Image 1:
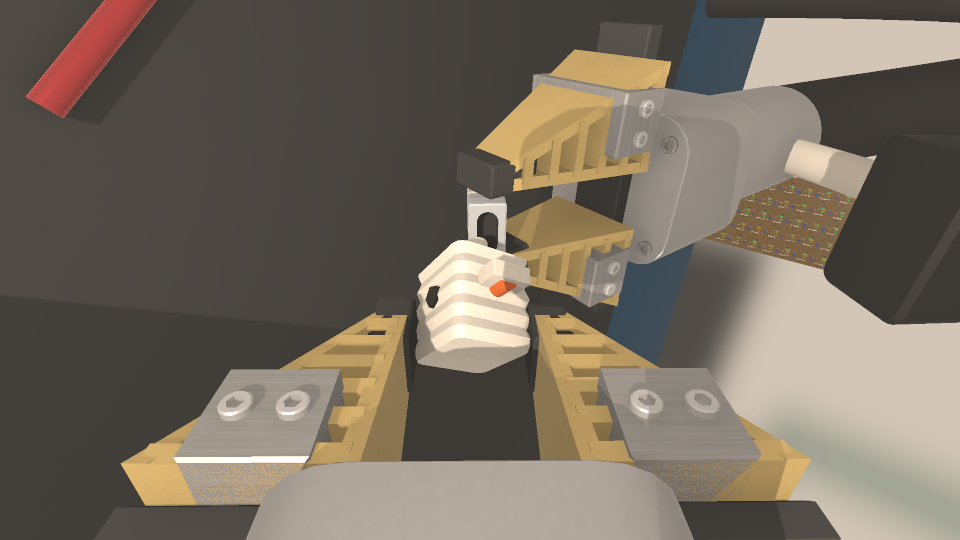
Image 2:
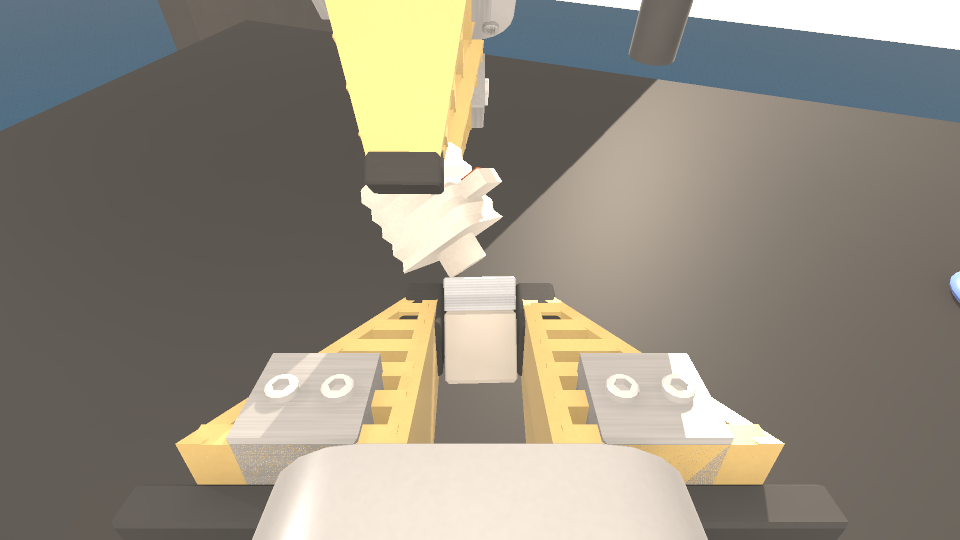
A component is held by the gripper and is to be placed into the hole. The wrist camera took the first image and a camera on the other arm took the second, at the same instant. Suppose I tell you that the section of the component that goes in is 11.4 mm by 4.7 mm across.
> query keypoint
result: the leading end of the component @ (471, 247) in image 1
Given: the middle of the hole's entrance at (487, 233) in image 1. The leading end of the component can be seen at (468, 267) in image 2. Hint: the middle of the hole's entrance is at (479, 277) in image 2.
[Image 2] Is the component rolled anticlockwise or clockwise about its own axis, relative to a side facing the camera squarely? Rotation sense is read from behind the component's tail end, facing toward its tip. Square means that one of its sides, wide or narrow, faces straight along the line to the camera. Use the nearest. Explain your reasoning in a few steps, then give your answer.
Across its tip, its midline runs from (452, 277) to (484, 256)
Square to the camera, that would run from (449, 278) to (486, 255)
So it's rolled about 29° clockwise
Final answer: Clockwise
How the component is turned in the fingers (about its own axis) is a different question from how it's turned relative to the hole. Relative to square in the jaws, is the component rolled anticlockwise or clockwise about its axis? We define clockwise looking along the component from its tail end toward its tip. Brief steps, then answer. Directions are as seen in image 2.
Across its tip, its midline runs from (452, 277) to (484, 256)
Square in the fingers, that would run from (449, 278) to (486, 255)
So it's rolled about 31° clockwise
Final answer: Clockwise
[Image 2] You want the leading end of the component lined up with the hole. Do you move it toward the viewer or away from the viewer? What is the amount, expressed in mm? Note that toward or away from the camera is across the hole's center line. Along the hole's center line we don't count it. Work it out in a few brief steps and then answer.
Image 2: tip at (468, 267), hole at (479, 277)
Image 1: tip at (471, 247), hole at (487, 233)
Let g be the gap along the axis, d the offset away from image 2's camera, and s the offset to the right in image 2
s ≈ -2.6 mm
In image 2 it looks 2.6 mm out along the axis: 1.0 g - 0.03 d = 2.6
In image 1 it looks -4.6 mm across the axis (right is positive): -0.99 d + 0.13 s = -4.6
Solving: g = 2.7 mm, d = 4.3 mm
Final answer: 4.3 mm toward
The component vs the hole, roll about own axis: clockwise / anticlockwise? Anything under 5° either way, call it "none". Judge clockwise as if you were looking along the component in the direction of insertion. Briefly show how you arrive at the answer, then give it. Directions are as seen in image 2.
Across its tip, its midline runs from (452, 277) to (484, 256)
Matched to the hole, that would run from (449, 278) to (486, 255)
So it's rolled about 31° clockwise
Final answer: Clockwise
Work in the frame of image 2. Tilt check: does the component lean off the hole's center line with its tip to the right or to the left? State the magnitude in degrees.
30° right
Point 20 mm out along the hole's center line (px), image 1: (492, 274)
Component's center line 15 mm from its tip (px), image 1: (471, 300)
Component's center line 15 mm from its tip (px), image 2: (436, 215)
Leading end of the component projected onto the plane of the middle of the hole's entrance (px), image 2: (468, 278)
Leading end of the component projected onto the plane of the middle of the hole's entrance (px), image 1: (470, 242)
